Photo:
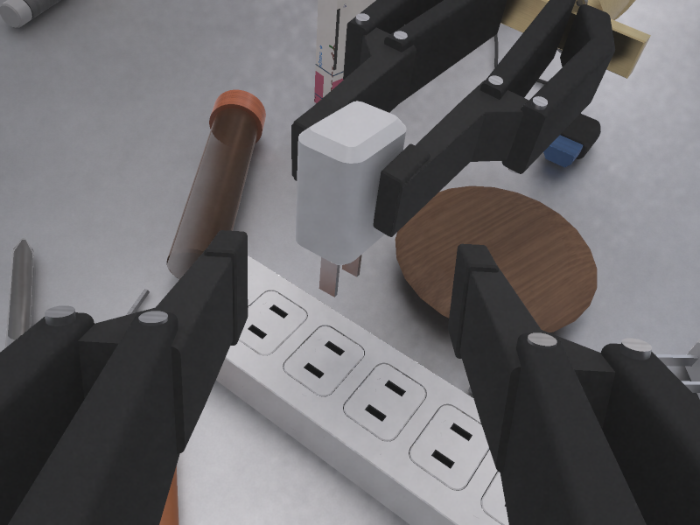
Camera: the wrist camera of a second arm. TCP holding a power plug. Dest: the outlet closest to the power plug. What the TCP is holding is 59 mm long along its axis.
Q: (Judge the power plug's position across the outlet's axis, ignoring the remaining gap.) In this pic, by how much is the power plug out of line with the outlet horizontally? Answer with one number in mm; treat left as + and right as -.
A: -3 mm

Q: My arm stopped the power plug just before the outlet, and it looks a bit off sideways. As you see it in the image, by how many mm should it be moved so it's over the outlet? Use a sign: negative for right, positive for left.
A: +3 mm

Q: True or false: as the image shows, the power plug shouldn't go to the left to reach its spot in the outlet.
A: False

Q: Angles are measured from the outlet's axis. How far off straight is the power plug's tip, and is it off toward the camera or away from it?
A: 7°, toward the camera

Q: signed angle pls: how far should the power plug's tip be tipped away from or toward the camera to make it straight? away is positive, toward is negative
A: +7°

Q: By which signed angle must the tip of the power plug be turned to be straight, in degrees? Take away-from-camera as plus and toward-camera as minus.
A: +7°

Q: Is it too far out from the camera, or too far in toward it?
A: Too far out from the camera, 4 mm.

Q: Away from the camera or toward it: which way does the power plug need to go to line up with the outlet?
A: toward
